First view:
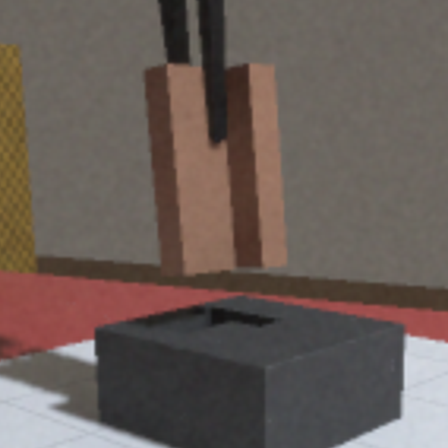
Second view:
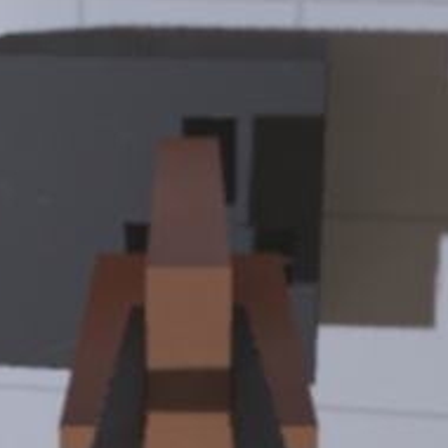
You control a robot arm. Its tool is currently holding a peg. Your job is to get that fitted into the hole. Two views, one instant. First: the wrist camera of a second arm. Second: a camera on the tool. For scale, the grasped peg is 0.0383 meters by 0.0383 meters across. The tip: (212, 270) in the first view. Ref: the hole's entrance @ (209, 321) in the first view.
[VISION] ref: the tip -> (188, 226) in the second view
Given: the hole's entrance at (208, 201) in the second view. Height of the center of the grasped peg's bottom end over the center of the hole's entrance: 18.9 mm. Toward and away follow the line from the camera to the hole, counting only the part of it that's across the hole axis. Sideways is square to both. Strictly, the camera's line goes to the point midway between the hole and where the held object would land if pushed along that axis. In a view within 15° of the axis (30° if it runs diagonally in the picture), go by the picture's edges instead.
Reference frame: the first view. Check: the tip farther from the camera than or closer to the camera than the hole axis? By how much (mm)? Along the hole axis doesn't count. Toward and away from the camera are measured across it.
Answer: 1.5 mm closer
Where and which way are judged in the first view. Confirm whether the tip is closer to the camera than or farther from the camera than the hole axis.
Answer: Closer
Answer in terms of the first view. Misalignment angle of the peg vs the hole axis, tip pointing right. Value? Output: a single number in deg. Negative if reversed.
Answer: 3
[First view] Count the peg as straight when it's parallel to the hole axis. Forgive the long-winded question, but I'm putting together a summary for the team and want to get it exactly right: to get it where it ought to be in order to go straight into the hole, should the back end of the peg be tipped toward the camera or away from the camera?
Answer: Toward
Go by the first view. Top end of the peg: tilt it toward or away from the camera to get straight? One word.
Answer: toward
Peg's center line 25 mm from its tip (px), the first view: (206, 199)
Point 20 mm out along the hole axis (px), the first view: (208, 267)
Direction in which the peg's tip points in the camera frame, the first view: [0.07, 0.98, 0.17]
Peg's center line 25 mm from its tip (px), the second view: (188, 273)
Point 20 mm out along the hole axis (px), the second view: (198, 228)
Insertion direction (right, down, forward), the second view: [0.13, -0.27, 0.96]
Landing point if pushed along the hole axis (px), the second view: (199, 201)
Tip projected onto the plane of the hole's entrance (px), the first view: (213, 322)
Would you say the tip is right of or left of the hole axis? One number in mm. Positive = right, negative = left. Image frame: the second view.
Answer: -2.0
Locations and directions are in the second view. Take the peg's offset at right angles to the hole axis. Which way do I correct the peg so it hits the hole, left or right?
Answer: right
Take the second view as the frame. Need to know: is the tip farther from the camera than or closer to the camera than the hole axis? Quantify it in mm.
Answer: 0.8 mm farther
